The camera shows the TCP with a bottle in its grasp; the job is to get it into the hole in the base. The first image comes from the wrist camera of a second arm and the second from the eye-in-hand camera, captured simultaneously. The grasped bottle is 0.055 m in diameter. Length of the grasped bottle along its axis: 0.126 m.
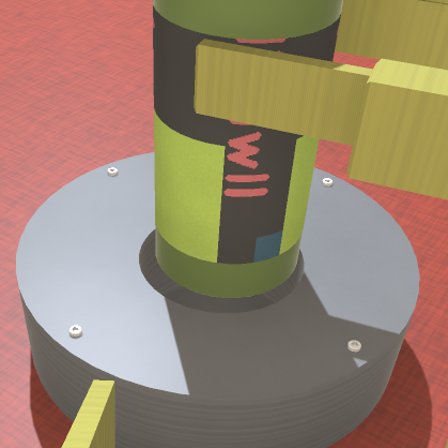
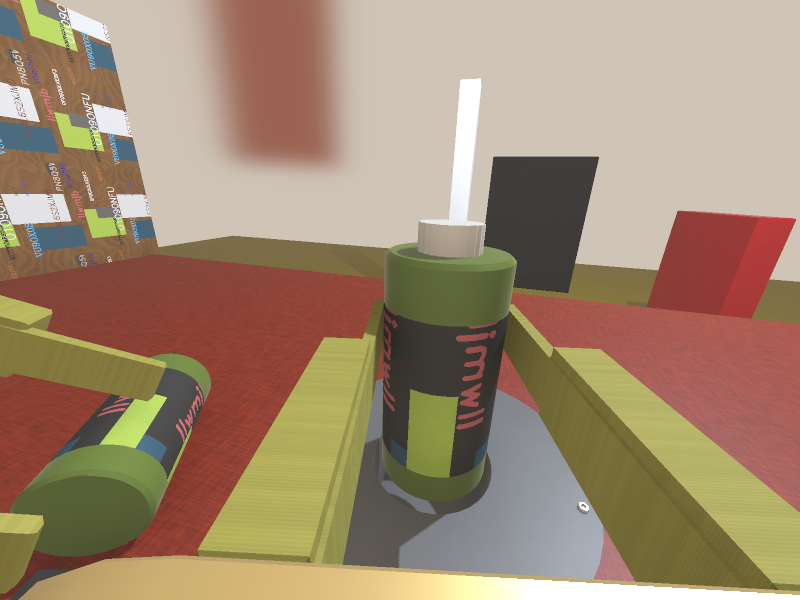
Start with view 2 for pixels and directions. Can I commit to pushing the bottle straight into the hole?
Yes. It's lined up and straight, so guide it straight in.
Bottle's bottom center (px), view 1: (226, 255)
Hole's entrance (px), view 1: (221, 258)
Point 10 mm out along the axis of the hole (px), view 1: (223, 236)
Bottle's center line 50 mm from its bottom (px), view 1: (235, 134)
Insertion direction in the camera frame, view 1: [-0.02, 0.68, 0.74]
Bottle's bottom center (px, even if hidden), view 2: (431, 456)
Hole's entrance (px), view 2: (431, 456)
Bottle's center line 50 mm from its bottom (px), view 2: (438, 378)
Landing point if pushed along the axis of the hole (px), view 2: (431, 459)
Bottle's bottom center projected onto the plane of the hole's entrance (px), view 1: (225, 259)
